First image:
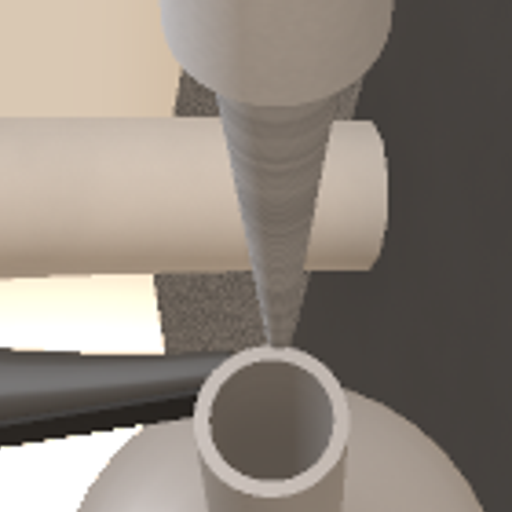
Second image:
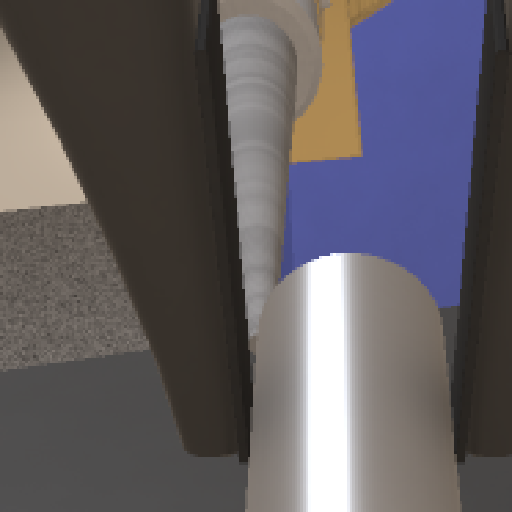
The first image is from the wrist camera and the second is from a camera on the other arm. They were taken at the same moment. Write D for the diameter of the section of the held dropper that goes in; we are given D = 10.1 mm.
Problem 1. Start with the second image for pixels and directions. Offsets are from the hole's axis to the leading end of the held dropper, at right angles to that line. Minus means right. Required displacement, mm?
-6.8 mm

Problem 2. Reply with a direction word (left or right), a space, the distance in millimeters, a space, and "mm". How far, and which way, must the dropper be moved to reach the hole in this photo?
right 6.8 mm

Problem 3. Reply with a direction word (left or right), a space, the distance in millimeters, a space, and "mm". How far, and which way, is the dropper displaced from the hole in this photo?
left 6.8 mm

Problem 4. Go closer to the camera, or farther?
Closer.

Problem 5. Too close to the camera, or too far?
Too far.

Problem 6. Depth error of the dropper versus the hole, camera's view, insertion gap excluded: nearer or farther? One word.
farther

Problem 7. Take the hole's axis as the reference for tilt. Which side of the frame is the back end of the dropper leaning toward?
Left

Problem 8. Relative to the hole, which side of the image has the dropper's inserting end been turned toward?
Right
